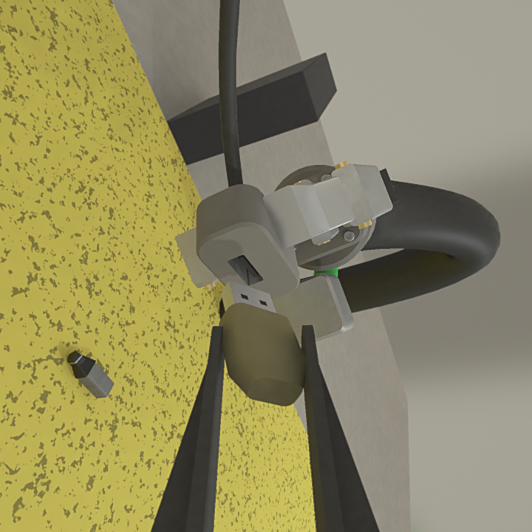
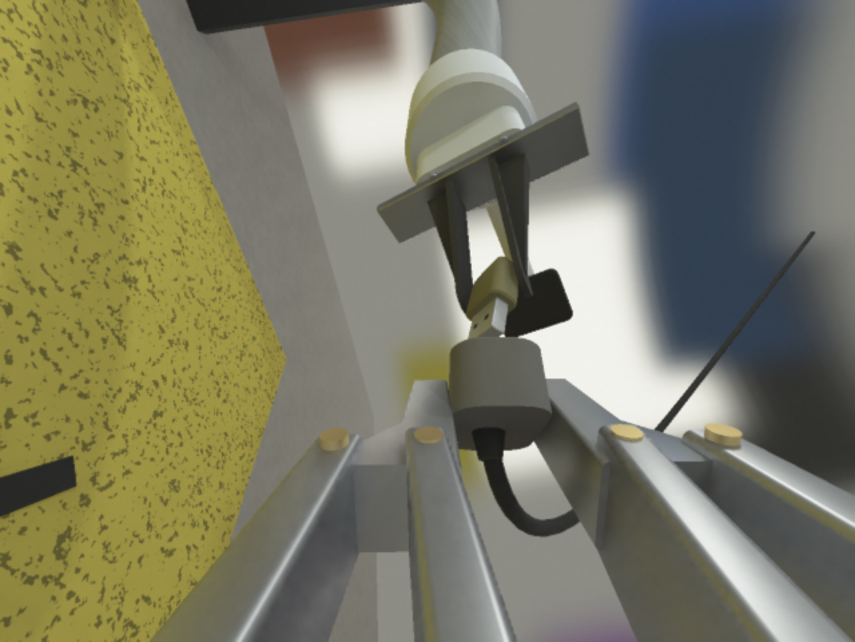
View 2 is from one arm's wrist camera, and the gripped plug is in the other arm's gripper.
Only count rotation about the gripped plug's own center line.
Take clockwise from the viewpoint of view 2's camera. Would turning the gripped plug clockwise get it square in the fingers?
yes
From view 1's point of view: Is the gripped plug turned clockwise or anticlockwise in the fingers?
clockwise
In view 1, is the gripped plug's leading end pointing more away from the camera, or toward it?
away
